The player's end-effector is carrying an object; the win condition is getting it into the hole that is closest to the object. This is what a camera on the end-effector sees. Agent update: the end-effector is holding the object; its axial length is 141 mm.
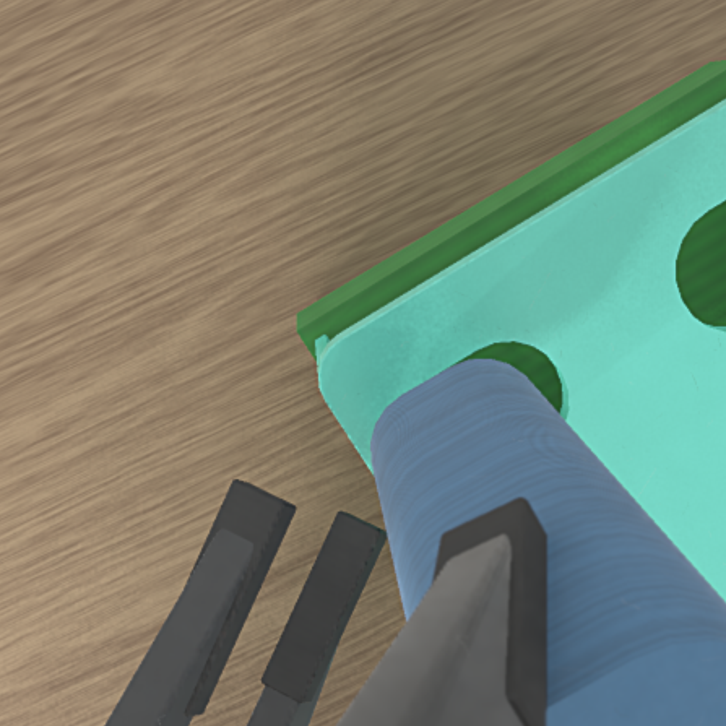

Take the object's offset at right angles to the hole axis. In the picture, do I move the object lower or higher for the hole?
Move it lower in the picture.

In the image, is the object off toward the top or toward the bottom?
Top

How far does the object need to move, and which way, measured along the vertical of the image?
0.7 mm toward the bottom

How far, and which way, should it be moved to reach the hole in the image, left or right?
8.6 mm right

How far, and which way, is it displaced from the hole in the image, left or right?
8.6 mm left
